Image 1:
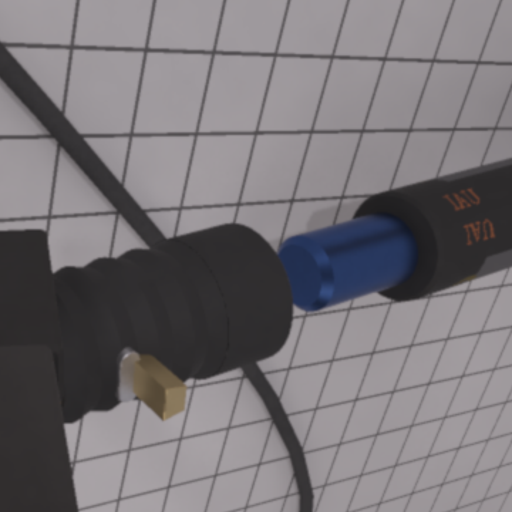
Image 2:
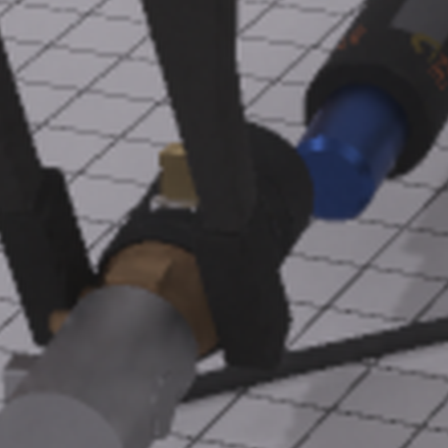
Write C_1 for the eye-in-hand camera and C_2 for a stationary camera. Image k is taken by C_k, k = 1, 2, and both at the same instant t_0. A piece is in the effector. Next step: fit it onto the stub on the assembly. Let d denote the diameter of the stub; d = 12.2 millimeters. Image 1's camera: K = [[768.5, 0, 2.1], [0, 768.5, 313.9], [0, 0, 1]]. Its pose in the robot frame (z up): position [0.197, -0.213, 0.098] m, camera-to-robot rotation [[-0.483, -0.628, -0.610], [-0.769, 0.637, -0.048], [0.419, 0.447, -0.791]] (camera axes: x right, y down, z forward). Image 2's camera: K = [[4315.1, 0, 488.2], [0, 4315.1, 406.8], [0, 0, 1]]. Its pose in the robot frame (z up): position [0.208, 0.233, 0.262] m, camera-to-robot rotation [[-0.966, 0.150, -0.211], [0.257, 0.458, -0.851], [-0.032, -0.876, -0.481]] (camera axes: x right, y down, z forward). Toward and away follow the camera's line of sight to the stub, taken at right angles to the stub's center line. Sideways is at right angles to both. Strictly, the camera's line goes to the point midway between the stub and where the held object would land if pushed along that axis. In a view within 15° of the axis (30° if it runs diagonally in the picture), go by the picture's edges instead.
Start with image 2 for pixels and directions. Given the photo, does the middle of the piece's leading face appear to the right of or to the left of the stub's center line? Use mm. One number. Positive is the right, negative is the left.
-8.6

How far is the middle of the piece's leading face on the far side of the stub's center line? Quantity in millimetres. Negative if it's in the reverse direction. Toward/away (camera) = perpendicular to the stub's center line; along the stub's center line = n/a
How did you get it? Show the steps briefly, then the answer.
Image 2: leading end at [242, 186], stub at [326, 184]
Image 1: leading end at [243, 291], stub at [297, 275]
Let g be the gap along the axis, d the offset away from image 2's camera, and s the offset to the right in image 2
s ≈ -8.6 mm
In image 2 it looks 6.0 mm out along the axis: 0.51 g + 0.86 d + 0.01 s = 6.0
In image 1 it looks 7.0 mm out along the axis: 0.76 g + 0.23 d + 0.61 s = 7.0
Solving: g = 17.0 mm, d = -3.0 mm
Answer: -3.0

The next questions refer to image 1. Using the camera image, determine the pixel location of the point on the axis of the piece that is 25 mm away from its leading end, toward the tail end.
[81, 339]

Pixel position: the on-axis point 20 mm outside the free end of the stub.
[189, 307]

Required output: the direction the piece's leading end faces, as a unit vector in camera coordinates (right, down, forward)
[0.91, -0.25, 0.34]

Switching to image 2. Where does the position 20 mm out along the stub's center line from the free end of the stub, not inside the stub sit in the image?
[281, 252]

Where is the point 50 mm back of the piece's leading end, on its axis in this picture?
[113, 373]

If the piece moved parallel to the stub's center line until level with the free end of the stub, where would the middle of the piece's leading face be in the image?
[282, 129]

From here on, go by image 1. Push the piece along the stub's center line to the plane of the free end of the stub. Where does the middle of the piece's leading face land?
[340, 262]
